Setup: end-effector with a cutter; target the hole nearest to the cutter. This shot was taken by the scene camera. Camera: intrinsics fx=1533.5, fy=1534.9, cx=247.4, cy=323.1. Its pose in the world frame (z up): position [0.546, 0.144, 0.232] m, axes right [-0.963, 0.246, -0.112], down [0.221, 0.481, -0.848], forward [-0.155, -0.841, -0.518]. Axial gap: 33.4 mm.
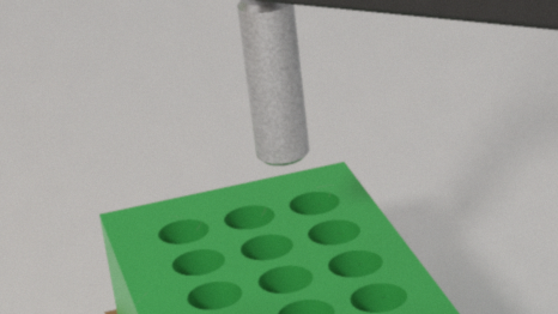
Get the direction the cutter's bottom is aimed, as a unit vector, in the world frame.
[-0.01, 0.00, -1.00]

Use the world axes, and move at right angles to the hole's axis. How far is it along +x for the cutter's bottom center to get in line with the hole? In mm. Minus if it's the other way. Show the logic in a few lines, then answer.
Move right ≈ -2.8 mm, along [-0.98, 0.22, 0.00]
Move to the far side ≈ 1.3 mm, along [-0.22, -0.98, 0.00]
x: -2.8 × -0.98 + 1.3 × -0.22 = 2.5 mm
So: +2.5

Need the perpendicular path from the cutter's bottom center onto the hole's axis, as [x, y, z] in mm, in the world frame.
[2.4, -1.9, 0.0]
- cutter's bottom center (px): [283, 156]
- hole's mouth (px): [285, 279]
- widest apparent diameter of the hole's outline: 55 px
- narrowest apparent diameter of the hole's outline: 27 px
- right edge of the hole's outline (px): [313, 276]
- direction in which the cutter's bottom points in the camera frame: [0.12, 0.85, 0.52]
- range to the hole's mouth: 37.4 cm
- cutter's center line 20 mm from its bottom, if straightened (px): [274, 76]
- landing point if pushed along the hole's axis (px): [297, 280]
